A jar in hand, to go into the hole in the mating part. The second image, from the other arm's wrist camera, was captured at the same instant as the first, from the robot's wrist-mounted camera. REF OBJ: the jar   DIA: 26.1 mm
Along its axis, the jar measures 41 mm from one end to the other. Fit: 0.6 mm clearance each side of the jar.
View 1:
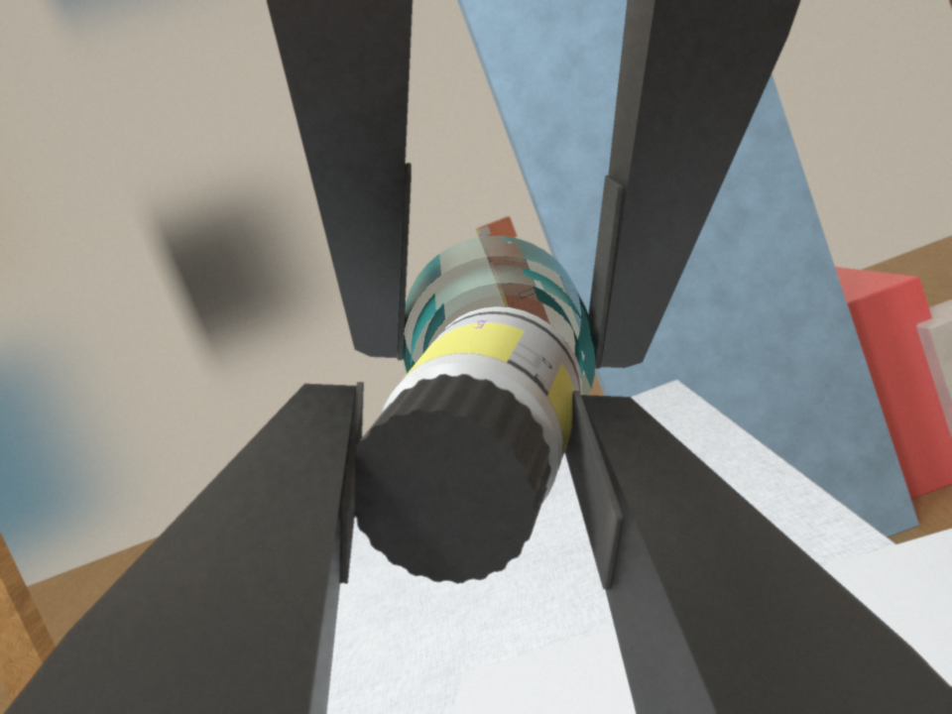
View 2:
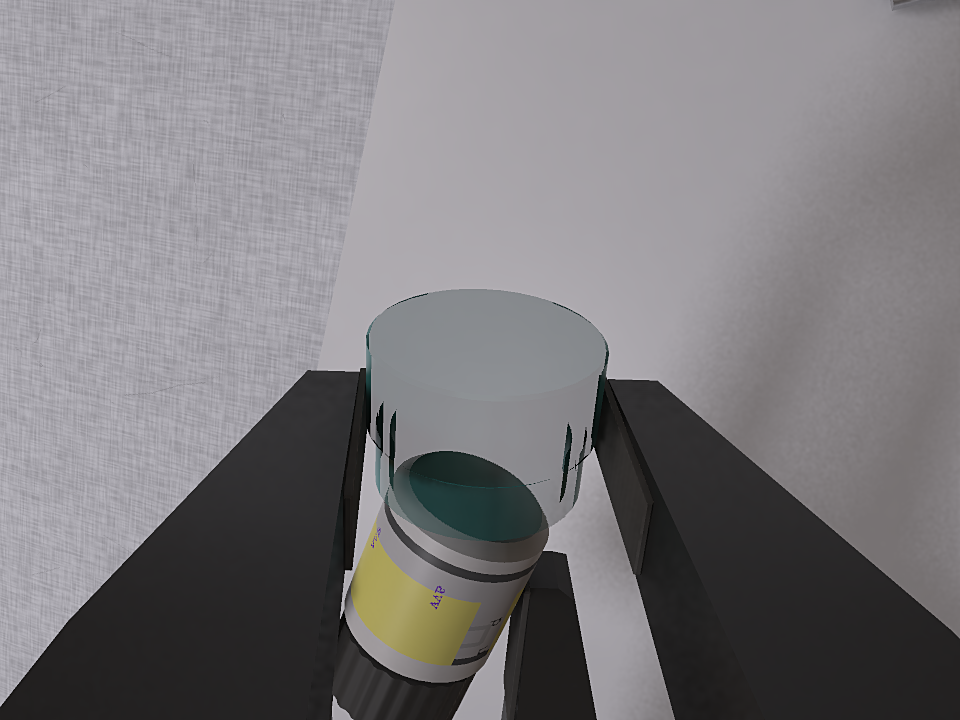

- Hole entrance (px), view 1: [503, 370]
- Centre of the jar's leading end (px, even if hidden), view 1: [505, 378]
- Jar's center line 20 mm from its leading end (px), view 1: [477, 428]
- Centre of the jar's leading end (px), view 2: [476, 494]
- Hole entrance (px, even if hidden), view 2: [477, 475]
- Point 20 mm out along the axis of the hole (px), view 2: [470, 576]
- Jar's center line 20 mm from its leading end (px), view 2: [433, 588]
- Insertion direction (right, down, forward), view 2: [0.06, -0.88, -0.47]
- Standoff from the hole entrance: 3.4 mm
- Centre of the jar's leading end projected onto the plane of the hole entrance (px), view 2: [477, 476]
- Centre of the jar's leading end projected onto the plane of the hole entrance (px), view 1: [503, 369]
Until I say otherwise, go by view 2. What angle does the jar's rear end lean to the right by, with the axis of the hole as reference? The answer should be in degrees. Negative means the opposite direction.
-17
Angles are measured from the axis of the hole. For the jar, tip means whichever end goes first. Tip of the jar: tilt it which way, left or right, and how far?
17° to the left
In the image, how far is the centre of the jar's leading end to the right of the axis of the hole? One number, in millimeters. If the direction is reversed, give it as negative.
0.0
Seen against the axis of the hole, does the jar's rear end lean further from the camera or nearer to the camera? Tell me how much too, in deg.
Nearer, 2°
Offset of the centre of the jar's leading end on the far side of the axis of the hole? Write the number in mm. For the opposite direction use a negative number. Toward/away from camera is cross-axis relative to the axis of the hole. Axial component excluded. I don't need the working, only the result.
-0.2
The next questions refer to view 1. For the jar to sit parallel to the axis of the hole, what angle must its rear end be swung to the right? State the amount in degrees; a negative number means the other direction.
16
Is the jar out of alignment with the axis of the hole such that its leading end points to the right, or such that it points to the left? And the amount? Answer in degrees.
Right, 16°
